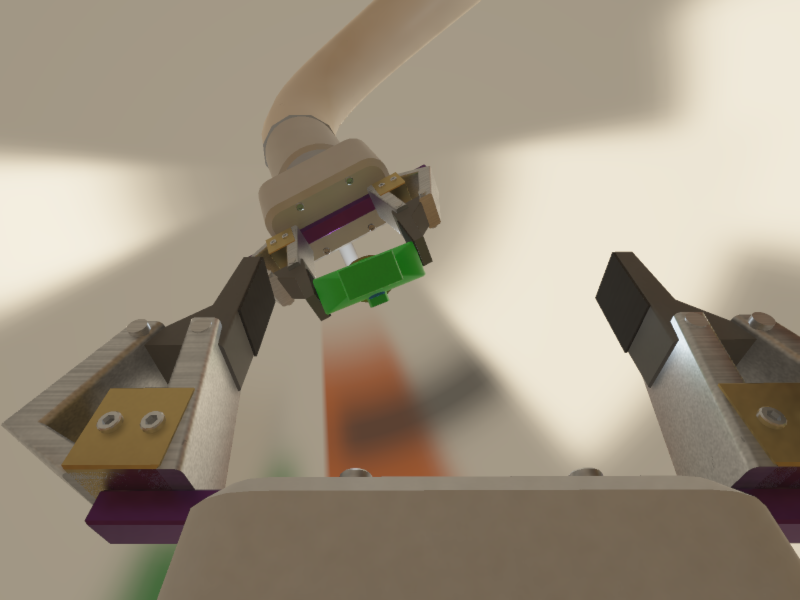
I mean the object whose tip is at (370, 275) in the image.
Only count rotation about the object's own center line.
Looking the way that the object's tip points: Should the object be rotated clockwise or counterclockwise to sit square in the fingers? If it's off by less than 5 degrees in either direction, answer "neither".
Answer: Clockwise
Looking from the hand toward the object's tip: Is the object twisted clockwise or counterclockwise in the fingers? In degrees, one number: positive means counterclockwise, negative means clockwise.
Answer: 7
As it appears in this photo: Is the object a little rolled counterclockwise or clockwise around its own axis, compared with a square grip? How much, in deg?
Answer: 7 degrees clockwise
